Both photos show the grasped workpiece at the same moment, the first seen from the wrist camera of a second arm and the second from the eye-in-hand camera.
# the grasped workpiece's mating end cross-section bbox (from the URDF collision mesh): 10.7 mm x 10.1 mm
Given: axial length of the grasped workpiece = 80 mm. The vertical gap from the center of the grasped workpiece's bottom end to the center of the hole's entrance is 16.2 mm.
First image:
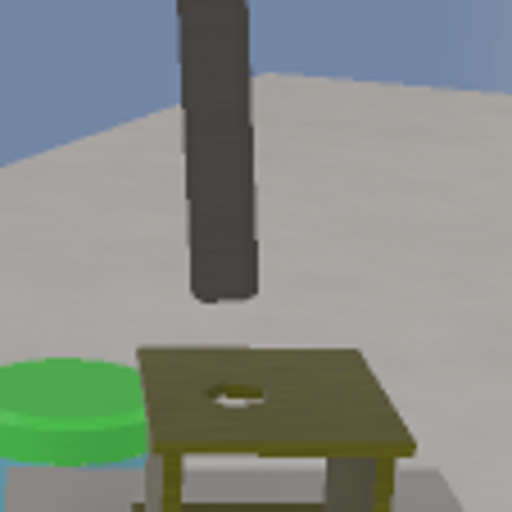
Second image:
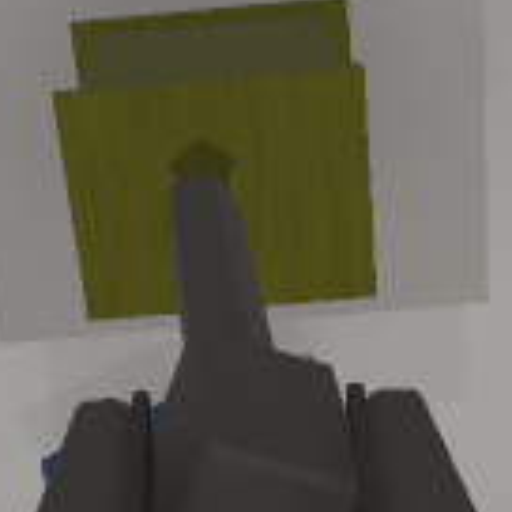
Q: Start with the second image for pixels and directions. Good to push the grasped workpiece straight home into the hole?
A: Not yet. Tilt the grasped workpiece's back end 4° left and 5° away from the camera, pivoting on its tip. Turn it 25° counterclockwise, as seen from its back end. Move the grasped workpiece 0.0026 m away from the camera. Then push it straight in.

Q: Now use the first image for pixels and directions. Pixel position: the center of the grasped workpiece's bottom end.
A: (225, 296)

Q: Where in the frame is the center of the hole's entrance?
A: (236, 394)

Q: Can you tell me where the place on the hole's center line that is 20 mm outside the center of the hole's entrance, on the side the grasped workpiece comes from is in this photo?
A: (242, 273)

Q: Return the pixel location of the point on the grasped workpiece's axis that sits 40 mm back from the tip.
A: (213, 35)

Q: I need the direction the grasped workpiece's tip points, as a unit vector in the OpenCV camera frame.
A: [0.04, 0.97, 0.23]

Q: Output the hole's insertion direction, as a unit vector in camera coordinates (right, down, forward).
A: [-0.05, 0.95, 0.31]

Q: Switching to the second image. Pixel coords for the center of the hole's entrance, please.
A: (202, 172)

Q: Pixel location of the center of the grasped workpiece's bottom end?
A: (200, 207)

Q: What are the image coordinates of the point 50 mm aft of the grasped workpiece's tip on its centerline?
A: (232, 381)

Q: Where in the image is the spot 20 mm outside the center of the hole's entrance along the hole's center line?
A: (201, 236)

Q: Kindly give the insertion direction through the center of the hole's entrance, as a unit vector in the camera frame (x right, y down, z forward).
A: [0.00, -0.45, 0.89]

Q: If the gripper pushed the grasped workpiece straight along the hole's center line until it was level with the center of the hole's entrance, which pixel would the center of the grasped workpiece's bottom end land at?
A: (201, 157)

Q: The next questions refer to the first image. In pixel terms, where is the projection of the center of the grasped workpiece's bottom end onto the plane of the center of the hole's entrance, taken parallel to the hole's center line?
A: (220, 394)

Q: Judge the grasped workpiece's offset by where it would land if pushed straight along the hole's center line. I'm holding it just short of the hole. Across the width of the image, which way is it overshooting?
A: To the left.

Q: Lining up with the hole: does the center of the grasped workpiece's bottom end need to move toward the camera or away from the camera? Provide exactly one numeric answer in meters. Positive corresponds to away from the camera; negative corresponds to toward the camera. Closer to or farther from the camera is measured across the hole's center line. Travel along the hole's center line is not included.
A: +0.0003

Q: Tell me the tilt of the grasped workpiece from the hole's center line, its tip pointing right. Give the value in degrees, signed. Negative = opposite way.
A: +5

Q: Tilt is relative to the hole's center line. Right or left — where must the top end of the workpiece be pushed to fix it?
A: It must be pushed to the right.

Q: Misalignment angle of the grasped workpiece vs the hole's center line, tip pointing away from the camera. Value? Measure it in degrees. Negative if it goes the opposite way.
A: -4
